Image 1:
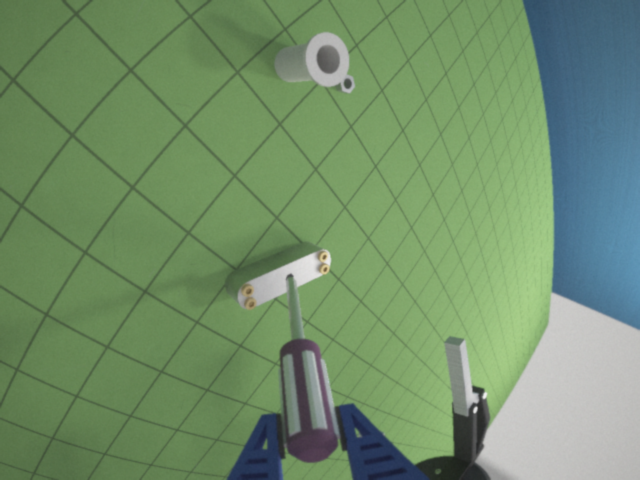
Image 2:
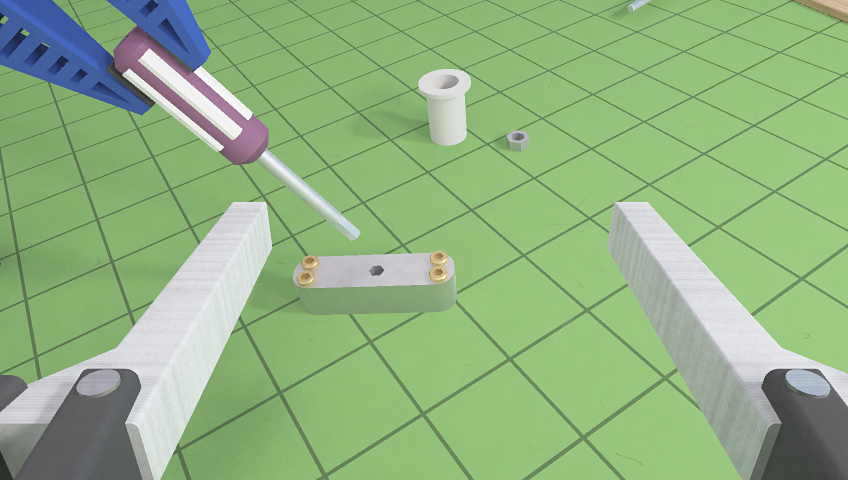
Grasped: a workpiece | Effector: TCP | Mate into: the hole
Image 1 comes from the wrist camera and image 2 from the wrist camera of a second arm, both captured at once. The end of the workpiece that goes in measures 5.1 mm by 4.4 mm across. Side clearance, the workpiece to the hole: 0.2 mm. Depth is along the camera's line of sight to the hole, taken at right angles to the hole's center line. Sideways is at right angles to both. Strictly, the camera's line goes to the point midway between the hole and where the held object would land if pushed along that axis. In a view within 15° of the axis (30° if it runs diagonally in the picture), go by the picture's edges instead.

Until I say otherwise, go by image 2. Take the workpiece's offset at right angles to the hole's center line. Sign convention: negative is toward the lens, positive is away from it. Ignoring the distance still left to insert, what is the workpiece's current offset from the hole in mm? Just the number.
7.8

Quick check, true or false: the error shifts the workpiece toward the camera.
False

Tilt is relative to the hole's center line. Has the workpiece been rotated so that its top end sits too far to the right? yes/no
no
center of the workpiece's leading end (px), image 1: [290, 280]
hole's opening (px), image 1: [289, 277]
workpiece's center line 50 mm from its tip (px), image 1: [300, 356]
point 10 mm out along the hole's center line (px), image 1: [301, 285]
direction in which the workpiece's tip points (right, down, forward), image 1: [-0.13, -0.47, 0.87]
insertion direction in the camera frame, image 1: [-0.63, -0.31, 0.72]
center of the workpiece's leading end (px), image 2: [355, 235]
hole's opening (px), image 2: [376, 270]
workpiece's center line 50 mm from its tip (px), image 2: [245, 141]
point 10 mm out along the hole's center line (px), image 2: [372, 250]
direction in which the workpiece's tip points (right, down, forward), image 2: [0.60, 0.57, 0.56]
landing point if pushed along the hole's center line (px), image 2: [361, 258]
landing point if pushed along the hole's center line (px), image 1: [277, 272]
